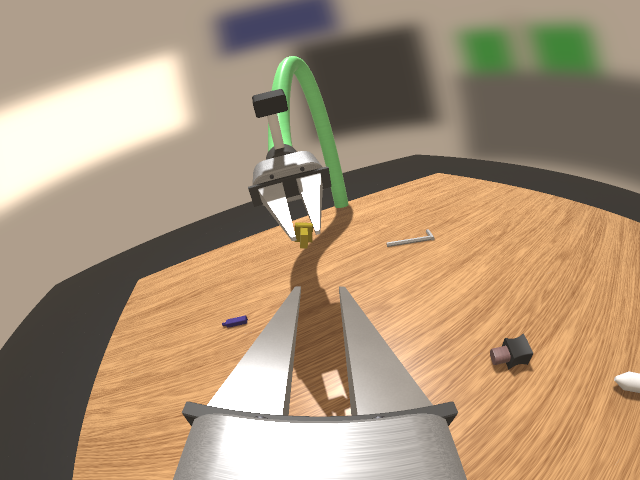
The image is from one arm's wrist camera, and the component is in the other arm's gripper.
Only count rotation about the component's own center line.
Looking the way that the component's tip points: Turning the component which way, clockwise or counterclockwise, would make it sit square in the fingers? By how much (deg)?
clockwise, 16 degrees
